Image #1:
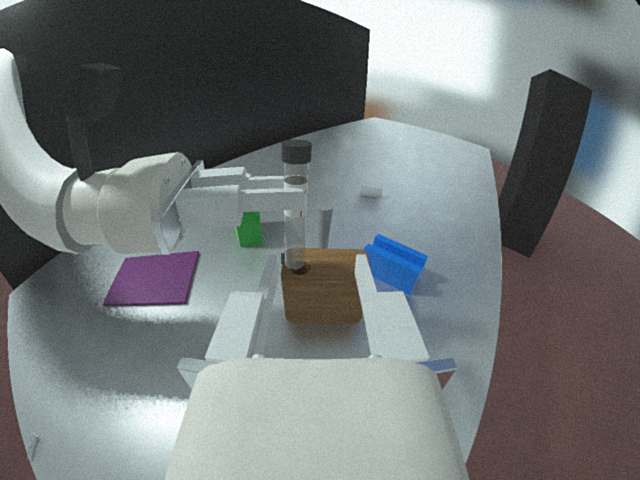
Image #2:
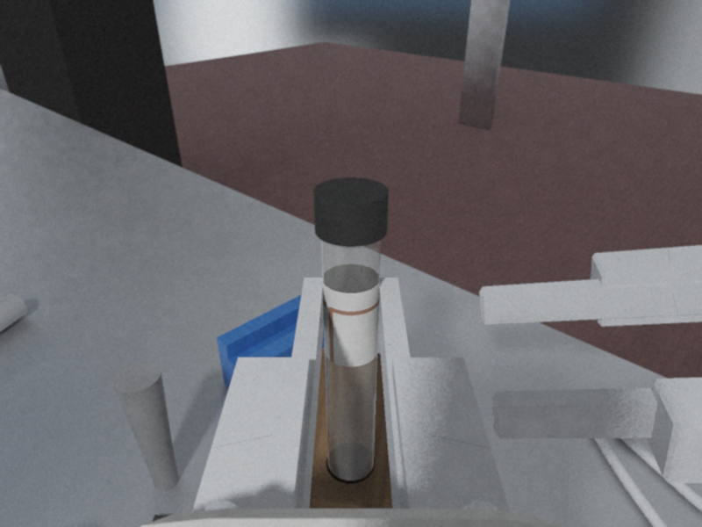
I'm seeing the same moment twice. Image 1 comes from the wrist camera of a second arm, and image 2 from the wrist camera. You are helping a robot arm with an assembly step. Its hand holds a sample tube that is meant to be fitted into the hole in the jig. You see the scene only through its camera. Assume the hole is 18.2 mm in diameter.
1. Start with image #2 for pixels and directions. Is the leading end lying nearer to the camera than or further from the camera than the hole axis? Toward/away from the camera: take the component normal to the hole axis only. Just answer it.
Nearer
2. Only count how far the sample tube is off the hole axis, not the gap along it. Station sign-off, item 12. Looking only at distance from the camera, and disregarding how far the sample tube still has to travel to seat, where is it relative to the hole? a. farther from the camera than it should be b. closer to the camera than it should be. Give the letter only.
b
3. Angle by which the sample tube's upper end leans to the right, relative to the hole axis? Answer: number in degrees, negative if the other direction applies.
0
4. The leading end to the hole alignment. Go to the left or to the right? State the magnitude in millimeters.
0 mm
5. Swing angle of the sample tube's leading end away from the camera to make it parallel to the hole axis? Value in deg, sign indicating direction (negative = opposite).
2
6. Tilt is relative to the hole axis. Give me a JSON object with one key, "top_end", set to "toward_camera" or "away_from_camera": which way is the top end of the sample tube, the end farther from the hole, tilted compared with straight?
{"top_end": "away_from_camera"}
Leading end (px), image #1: [294, 263]
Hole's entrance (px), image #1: [300, 267]
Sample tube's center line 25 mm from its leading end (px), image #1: [294, 240]
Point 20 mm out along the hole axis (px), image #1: [299, 250]
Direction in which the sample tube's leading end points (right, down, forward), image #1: [-0.06, 0.78, 0.62]
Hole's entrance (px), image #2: [350, 462]
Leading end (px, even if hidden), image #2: [351, 462]
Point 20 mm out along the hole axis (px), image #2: [350, 425]
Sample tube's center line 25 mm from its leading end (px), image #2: [351, 411]
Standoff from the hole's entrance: 5 mm
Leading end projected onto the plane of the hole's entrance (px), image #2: [350, 472]
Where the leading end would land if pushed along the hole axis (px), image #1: [295, 268]
